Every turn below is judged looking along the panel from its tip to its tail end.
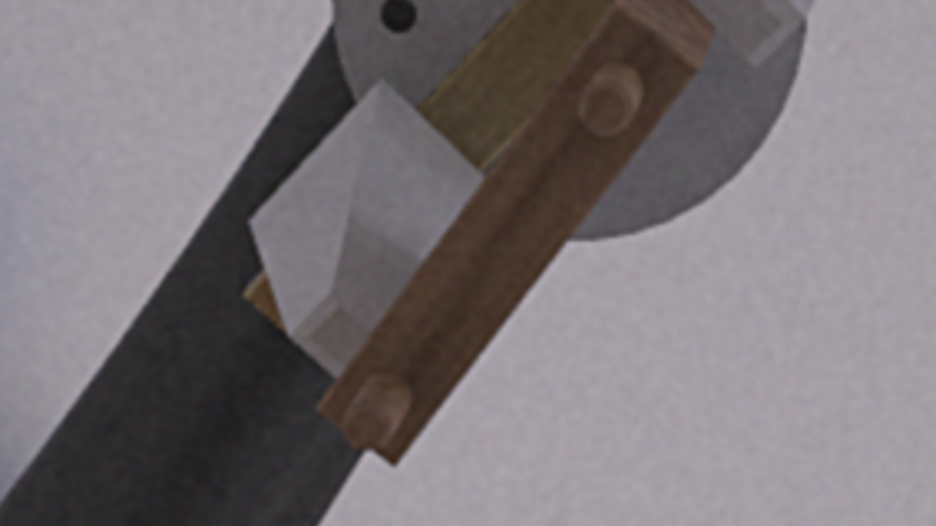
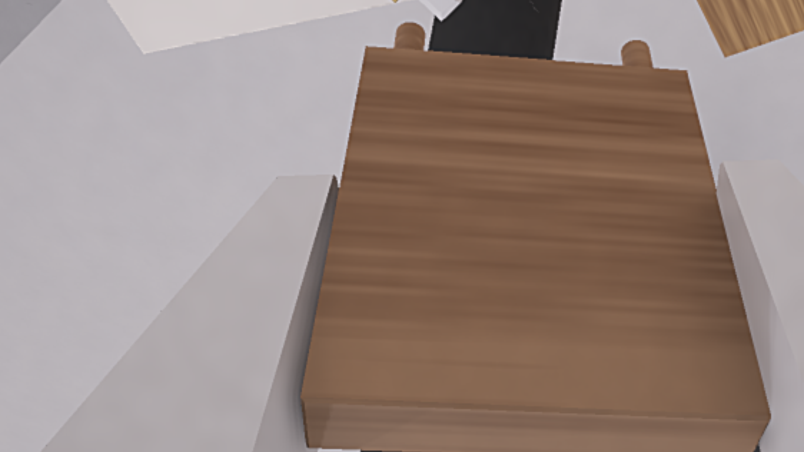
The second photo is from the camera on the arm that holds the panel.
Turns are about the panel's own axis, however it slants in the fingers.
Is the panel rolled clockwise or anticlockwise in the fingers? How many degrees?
Anticlockwise, 8 deg
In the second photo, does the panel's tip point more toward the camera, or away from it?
Away
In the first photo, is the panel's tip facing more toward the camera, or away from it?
Toward
